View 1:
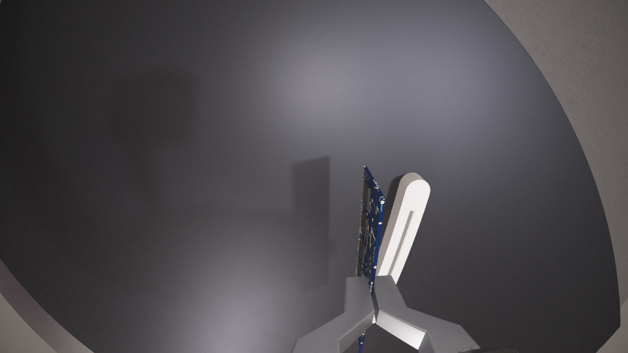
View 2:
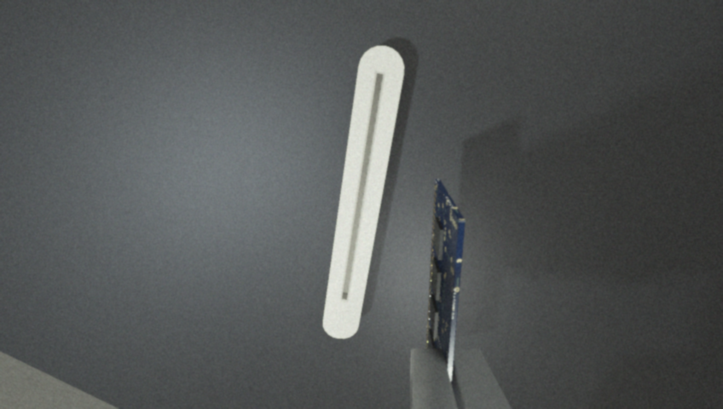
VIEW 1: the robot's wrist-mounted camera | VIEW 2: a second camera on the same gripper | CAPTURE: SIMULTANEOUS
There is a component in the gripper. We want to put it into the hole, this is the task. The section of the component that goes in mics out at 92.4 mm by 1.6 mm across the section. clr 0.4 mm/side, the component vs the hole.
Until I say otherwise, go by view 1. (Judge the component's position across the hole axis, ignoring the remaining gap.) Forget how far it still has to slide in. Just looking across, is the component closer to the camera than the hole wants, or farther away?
closer
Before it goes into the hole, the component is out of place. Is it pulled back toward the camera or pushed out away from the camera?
Pulled back
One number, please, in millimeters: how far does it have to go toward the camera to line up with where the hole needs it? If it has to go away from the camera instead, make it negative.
-40.0 mm
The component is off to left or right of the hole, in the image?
Left
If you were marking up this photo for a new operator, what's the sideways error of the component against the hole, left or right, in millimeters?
Left, 13.8 mm
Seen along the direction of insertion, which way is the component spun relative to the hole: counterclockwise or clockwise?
It's spun counterclockwise.
